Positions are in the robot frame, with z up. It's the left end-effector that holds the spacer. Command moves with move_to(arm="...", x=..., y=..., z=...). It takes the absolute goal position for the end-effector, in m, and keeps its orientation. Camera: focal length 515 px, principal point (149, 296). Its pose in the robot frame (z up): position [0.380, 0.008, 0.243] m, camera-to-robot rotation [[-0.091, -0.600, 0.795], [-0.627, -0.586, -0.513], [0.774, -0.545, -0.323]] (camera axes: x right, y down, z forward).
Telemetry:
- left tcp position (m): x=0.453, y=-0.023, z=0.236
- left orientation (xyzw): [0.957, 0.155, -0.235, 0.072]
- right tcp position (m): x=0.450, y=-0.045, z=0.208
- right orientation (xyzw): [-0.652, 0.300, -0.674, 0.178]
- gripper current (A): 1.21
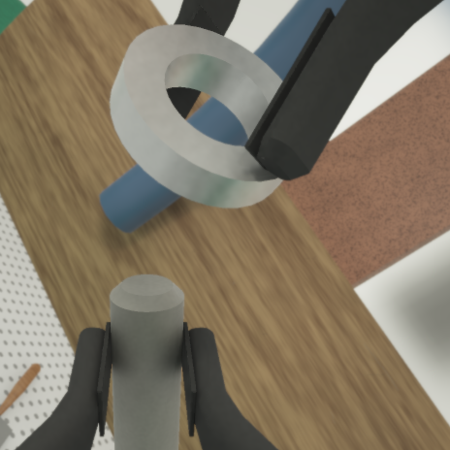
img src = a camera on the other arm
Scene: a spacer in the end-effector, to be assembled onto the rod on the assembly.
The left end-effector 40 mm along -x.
move_to(arm="left", x=0.413, y=-0.023, z=0.236)
